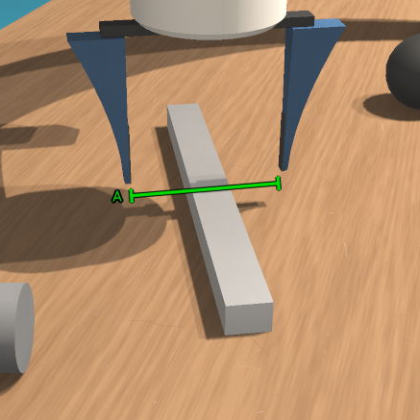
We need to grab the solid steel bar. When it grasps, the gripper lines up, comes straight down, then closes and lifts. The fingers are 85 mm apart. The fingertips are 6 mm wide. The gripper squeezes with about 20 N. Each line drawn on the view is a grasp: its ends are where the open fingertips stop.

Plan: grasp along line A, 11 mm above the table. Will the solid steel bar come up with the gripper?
Yes
